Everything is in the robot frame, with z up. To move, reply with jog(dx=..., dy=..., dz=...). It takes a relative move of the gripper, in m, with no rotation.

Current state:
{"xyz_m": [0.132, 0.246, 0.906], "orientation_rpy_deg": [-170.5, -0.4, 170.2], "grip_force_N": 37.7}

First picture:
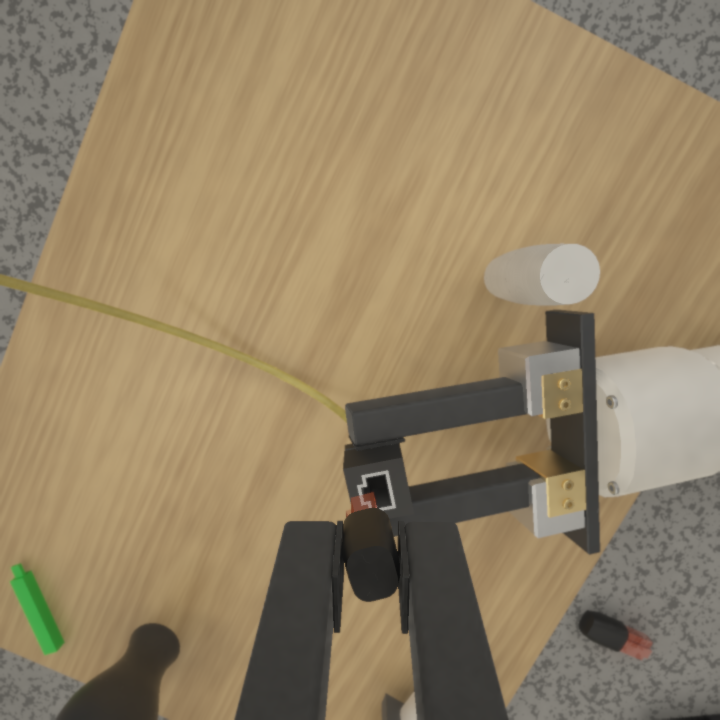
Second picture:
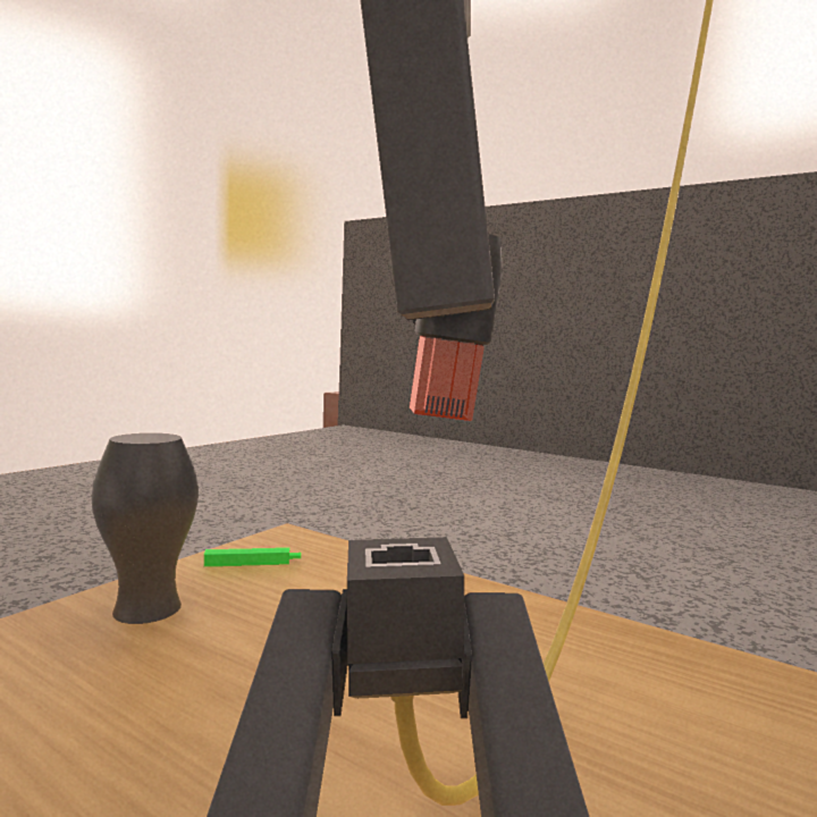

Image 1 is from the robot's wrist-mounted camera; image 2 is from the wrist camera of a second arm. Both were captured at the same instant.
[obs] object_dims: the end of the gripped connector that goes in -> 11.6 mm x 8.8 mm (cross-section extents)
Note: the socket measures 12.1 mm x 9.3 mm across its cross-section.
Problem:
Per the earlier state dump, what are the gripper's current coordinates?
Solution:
[0.132, 0.246, 0.906]
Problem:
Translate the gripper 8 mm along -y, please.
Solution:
jog(dx=0.000, dy=-0.008, dz=0.000)
